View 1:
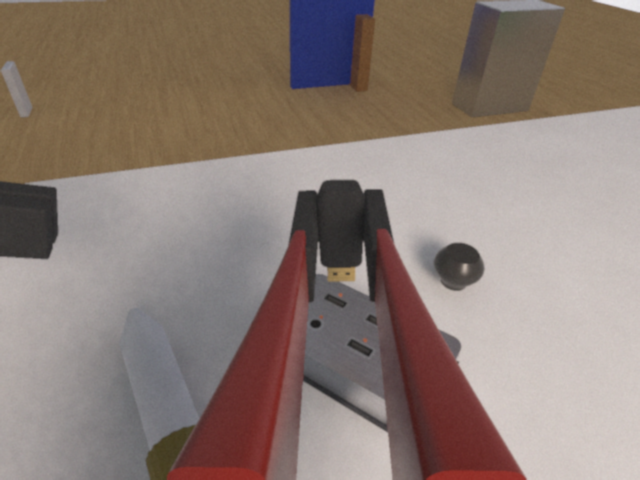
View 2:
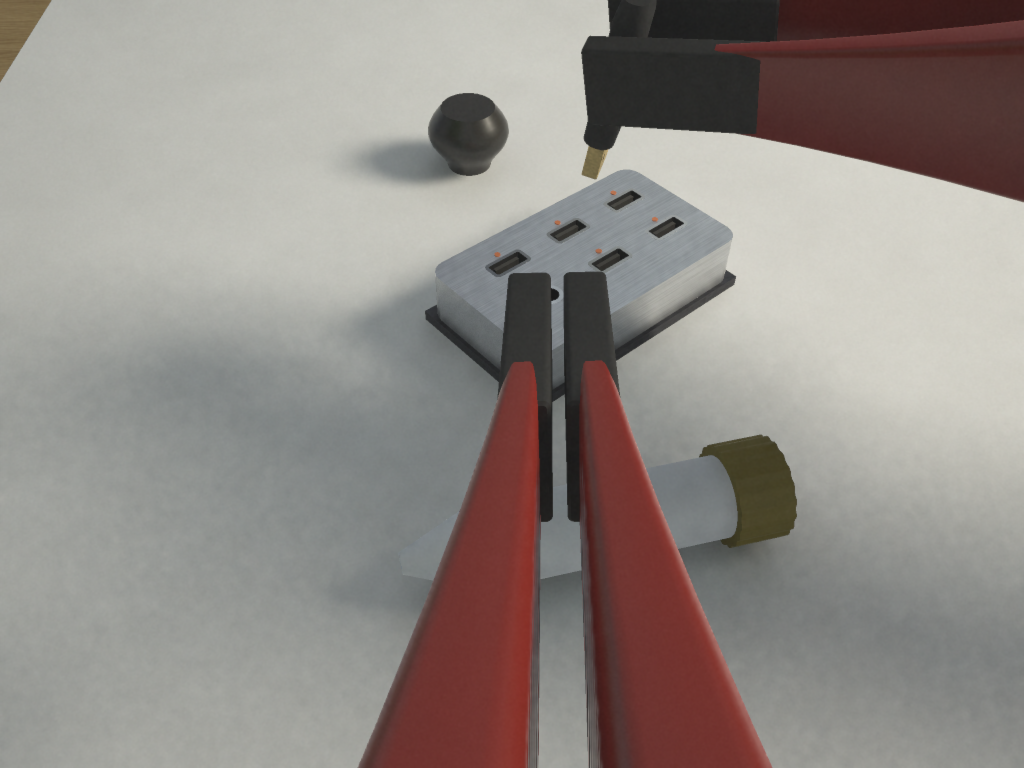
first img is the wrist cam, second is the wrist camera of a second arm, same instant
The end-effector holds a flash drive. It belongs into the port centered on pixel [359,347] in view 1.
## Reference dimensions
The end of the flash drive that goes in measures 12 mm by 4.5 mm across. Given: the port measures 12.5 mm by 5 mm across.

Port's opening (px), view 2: x=610, y=259
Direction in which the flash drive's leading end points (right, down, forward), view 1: [0.04, 0.67, 0.74]
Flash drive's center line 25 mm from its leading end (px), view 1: x=340, y=239
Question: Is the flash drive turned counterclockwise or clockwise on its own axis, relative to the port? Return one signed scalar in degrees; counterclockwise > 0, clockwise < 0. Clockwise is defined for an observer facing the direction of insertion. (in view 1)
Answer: 32
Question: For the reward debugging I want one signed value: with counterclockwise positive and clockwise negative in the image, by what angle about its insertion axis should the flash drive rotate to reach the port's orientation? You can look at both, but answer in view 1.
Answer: -32°
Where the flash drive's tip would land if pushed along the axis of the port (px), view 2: x=584, y=279
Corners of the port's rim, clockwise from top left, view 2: x=590, y=263, x=618, y=247, x=629, y=255, x=601, y=271
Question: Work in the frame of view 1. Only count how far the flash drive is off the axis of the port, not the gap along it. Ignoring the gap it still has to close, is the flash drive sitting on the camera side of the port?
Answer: No
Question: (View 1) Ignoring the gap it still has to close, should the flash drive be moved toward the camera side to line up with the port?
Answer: Yes
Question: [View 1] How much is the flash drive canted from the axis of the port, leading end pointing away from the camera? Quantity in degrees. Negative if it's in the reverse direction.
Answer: 10
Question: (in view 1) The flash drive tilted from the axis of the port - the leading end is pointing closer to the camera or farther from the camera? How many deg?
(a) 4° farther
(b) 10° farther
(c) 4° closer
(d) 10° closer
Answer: b
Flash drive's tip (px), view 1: x=341, y=277
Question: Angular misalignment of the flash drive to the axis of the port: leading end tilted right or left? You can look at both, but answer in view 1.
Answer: Right
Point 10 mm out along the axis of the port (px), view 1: x=361, y=334
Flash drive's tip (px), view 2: x=594, y=164
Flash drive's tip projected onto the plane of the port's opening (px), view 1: x=335, y=337
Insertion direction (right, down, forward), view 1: [-0.04, 0.78, 0.63]
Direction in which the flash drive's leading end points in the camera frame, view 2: [-0.14, 0.59, 0.80]
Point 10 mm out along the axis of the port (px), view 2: x=613, y=234
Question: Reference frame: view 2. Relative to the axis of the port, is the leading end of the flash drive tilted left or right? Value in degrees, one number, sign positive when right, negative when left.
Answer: -8
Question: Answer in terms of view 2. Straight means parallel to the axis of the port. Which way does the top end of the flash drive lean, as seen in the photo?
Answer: Right
